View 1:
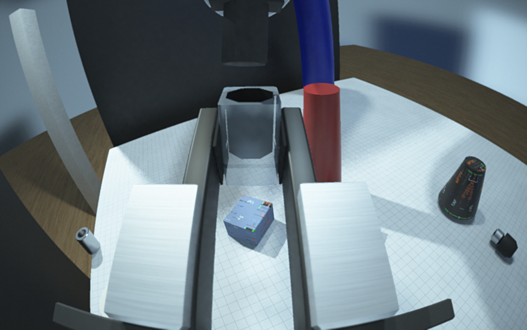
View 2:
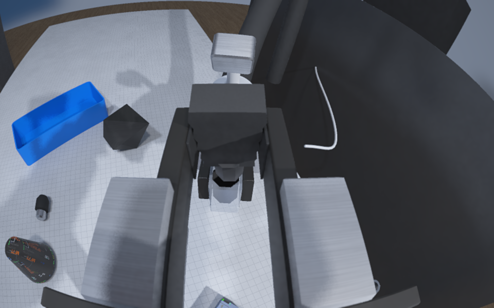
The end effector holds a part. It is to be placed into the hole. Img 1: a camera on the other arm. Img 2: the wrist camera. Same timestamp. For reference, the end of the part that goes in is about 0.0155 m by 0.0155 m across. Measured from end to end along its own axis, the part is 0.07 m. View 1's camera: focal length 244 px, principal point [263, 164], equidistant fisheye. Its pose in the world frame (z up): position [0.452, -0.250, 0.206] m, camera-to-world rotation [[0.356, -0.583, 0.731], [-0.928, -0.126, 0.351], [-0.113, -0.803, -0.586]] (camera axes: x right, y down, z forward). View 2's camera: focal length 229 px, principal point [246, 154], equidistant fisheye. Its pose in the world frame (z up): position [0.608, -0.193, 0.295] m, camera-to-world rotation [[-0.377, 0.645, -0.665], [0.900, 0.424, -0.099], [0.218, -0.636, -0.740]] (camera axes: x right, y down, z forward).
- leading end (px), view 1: [244, 64]
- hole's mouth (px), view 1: [250, 94]
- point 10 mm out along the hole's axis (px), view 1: [249, 67]
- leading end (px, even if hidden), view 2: [229, 168]
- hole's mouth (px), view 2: [225, 175]
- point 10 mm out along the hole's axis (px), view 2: [226, 166]
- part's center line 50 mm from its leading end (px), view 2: [228, 127]
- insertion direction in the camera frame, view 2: [-0.10, 0.63, 0.77]
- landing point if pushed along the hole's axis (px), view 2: [228, 178]
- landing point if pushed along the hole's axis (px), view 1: [244, 92]
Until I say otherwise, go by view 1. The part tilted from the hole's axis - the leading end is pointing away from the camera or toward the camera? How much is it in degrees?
toward, 17°
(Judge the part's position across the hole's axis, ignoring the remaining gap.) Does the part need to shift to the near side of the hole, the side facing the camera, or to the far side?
near
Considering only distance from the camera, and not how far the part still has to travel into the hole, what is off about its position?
It is too far from the camera
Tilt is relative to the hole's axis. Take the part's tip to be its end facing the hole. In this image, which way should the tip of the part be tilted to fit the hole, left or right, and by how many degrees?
Right, 2 degrees
